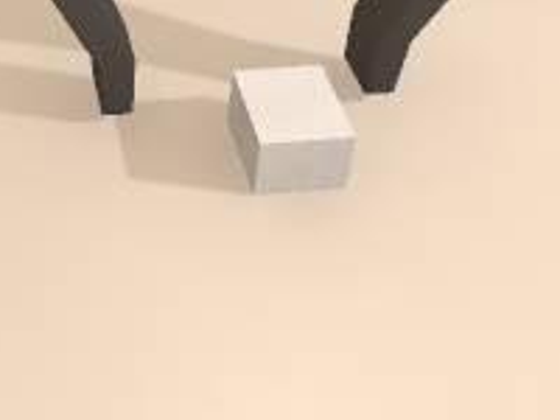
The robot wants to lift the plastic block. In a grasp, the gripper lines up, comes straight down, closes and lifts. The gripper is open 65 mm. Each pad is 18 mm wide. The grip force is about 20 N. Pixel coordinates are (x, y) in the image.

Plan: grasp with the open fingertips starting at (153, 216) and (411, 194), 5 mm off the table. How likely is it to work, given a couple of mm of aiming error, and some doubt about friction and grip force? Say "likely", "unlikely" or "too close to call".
unlikely
